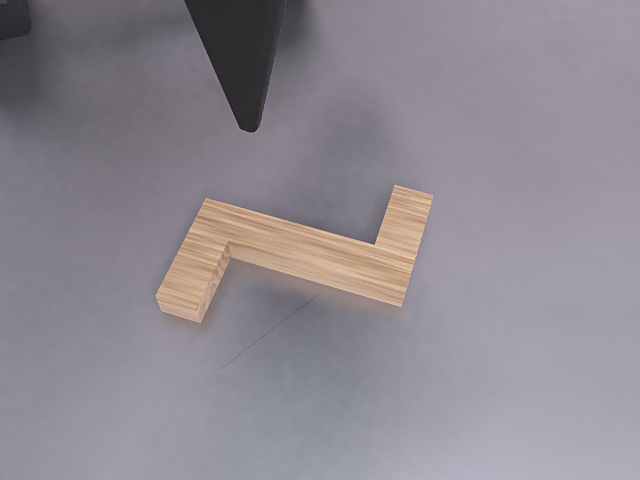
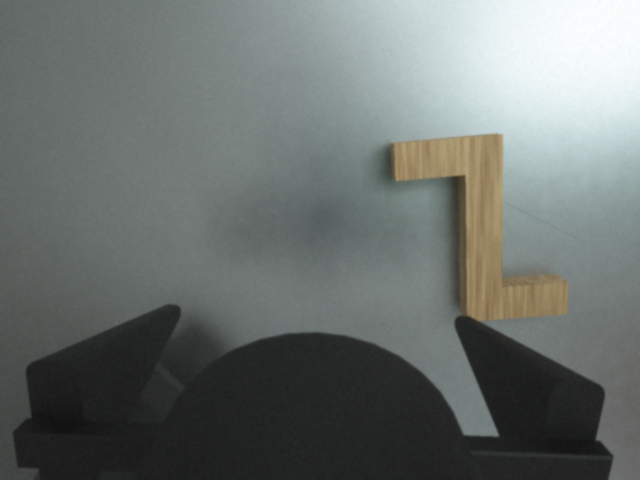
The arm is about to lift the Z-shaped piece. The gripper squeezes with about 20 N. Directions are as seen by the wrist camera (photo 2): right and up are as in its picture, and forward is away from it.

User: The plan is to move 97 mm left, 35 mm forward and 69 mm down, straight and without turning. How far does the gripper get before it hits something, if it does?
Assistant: All the way

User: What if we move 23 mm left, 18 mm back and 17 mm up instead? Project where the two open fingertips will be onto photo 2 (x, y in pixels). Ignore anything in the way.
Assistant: (97, 269) and (402, 281)

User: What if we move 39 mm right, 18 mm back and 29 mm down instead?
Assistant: (280, 406) and (586, 418)

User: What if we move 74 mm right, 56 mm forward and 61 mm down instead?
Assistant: (362, 415) and (568, 424)
